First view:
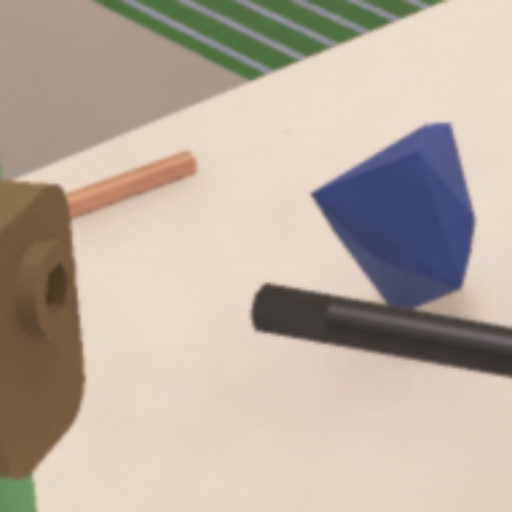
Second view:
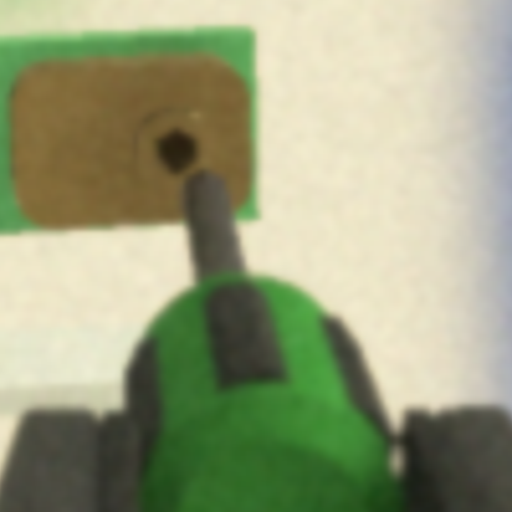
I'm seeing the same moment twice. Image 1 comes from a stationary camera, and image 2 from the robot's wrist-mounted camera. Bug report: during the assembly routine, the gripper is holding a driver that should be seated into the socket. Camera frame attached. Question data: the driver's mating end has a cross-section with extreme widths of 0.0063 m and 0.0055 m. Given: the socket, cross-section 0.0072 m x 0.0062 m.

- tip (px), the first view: (257, 306)
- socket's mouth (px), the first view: (56, 289)
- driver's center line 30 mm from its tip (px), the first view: (484, 347)
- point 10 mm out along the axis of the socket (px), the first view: (129, 295)
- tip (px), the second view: (203, 190)
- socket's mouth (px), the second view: (176, 151)
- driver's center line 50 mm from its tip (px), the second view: (222, 283)
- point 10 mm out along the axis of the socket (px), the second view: (185, 165)
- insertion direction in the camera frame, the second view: [-0.10, -0.20, 0.97]
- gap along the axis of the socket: 27 mm
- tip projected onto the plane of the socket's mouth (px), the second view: (176, 151)
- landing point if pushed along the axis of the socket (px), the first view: (56, 289)

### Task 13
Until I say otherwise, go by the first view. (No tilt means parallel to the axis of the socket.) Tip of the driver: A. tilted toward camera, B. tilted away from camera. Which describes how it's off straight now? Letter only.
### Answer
A

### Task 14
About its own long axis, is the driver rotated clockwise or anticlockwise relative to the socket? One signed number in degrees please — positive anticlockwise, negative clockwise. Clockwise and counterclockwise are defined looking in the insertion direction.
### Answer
-2

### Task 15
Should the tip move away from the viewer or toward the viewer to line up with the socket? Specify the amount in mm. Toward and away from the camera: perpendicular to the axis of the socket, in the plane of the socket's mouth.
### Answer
0 mm

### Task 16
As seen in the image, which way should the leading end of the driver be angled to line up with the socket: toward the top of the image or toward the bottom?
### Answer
bottom

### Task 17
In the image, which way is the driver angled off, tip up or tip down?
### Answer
Tip up

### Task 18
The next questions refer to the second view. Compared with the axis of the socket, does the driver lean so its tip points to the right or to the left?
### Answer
right
